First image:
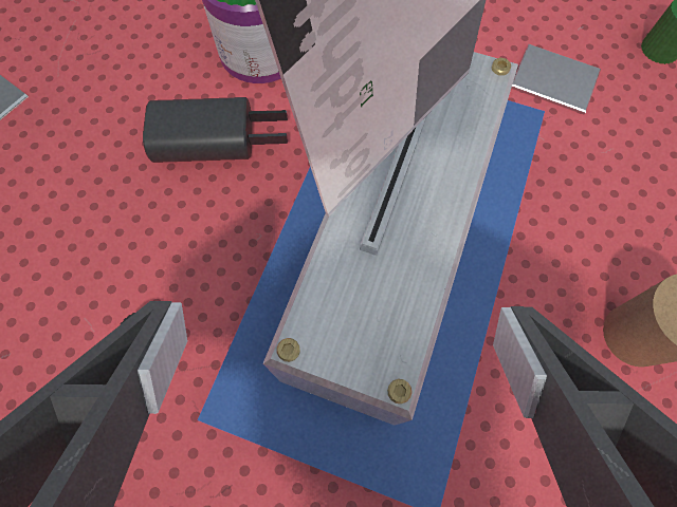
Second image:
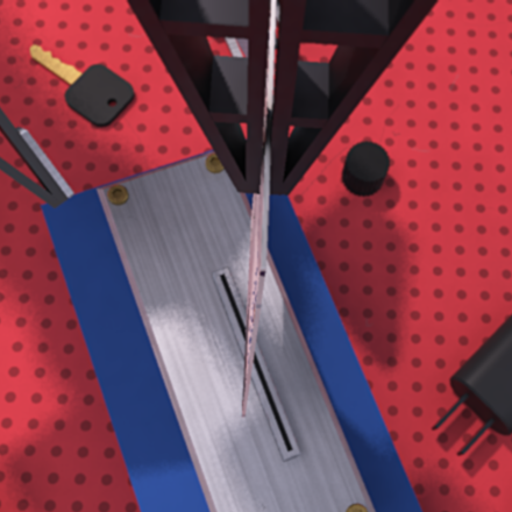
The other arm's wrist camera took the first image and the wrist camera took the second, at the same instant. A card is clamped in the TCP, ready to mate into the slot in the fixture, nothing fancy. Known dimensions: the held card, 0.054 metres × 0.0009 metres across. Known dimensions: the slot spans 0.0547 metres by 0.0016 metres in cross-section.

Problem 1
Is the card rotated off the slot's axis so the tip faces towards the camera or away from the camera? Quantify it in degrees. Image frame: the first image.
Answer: away, 5°
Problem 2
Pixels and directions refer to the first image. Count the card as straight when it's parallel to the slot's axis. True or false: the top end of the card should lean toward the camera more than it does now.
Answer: False
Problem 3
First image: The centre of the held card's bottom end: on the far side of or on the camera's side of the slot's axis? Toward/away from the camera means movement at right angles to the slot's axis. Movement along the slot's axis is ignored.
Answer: camera's side
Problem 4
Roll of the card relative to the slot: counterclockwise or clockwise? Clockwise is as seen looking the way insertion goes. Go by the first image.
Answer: clockwise
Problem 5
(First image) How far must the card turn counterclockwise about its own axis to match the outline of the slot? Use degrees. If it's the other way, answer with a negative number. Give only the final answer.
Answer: 23
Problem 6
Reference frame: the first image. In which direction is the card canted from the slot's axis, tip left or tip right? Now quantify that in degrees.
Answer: right, 5°
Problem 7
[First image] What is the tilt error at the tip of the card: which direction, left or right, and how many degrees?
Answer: Right, 5°
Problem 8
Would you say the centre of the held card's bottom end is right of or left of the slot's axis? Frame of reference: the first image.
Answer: left
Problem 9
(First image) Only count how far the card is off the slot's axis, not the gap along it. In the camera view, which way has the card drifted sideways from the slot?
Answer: To the left
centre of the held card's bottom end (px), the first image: (399, 141)
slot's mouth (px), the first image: (399, 163)
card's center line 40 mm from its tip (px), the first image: (403, 30)
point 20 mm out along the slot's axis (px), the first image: (408, 123)
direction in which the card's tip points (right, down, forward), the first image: [0.10, 0.29, 0.95]
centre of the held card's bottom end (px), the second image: (248, 315)
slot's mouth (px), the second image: (255, 359)
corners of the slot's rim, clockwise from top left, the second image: (220, 277), (225, 275), (292, 447), (286, 449)
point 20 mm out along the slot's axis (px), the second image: (256, 343)
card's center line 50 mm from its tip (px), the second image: (258, 224)
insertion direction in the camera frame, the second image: [-0.07, 0.31, 0.95]
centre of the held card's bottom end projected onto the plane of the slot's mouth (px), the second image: (247, 335)
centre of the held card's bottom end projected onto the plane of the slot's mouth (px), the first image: (391, 182)
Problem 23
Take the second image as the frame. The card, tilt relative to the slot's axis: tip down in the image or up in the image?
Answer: down
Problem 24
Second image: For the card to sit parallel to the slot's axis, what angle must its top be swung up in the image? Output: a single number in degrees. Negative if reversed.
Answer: -7
